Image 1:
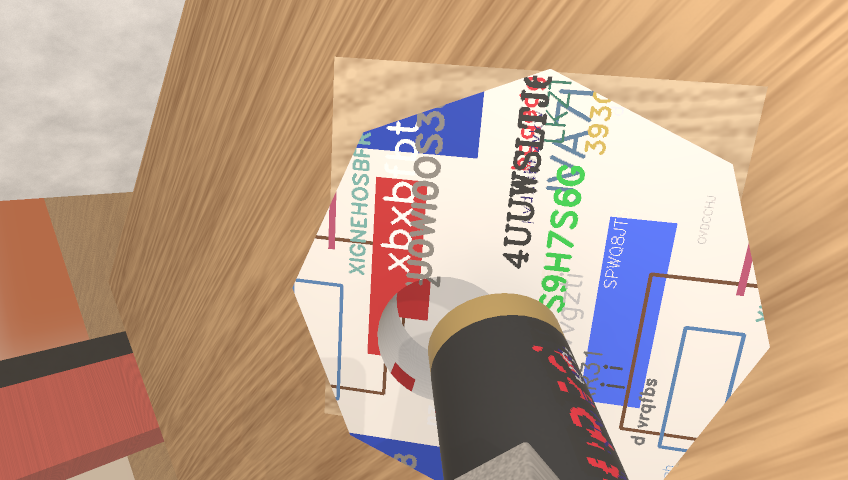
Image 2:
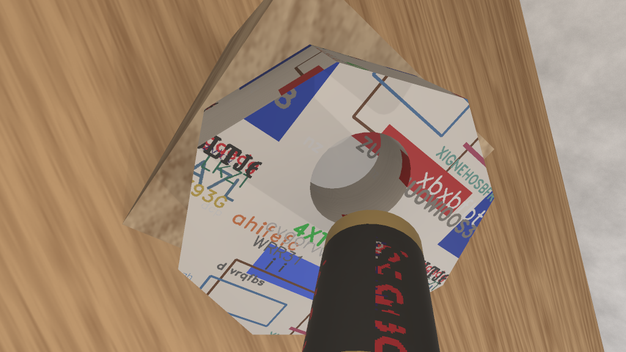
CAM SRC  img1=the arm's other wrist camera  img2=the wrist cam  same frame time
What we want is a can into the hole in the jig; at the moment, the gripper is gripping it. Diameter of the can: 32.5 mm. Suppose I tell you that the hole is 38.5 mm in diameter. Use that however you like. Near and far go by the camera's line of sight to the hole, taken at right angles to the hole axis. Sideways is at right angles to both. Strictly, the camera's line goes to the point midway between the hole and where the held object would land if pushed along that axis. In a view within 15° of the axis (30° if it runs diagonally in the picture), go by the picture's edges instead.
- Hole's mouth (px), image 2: (361, 181)
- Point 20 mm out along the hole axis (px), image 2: (383, 212)
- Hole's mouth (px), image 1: (444, 341)
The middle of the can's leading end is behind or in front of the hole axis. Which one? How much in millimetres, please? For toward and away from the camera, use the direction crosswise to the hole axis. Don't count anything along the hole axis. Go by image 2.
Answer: Behind, 13.8 mm
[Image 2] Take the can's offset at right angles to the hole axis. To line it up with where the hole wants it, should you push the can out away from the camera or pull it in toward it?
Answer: Pull in
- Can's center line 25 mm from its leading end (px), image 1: (516, 424)
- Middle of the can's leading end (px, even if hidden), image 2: (372, 245)
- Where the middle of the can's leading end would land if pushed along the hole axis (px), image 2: (357, 218)
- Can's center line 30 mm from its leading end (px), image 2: (370, 318)
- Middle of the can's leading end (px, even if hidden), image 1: (492, 340)
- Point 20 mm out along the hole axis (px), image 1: (435, 376)
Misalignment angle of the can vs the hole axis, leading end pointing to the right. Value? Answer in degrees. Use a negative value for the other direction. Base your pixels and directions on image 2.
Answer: 19
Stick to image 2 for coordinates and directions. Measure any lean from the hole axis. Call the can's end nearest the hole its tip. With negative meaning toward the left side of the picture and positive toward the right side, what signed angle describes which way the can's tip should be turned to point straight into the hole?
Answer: -19°
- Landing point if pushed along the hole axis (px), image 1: (494, 314)
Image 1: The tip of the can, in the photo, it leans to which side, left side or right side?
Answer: left
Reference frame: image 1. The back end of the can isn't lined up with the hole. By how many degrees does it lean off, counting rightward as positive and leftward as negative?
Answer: +15°
